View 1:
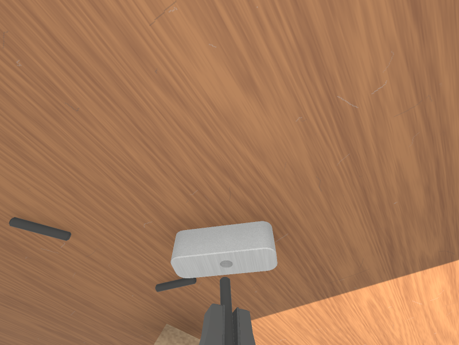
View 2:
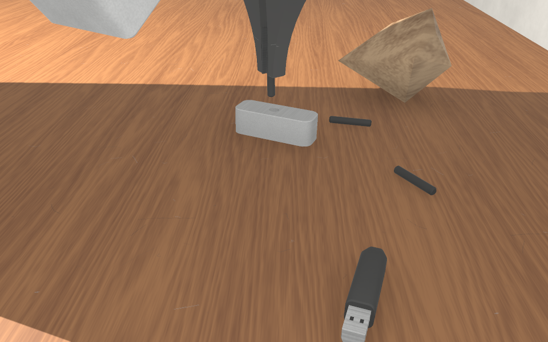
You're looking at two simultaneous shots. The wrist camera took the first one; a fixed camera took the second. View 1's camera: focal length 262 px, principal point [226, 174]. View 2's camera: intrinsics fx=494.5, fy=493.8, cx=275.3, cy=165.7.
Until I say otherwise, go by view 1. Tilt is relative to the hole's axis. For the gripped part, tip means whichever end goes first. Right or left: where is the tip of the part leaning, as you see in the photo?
left
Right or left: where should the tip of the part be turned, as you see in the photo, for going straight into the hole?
right
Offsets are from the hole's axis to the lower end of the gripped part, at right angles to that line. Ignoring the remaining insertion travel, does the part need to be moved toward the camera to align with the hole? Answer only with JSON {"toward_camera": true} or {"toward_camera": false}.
{"toward_camera": false}
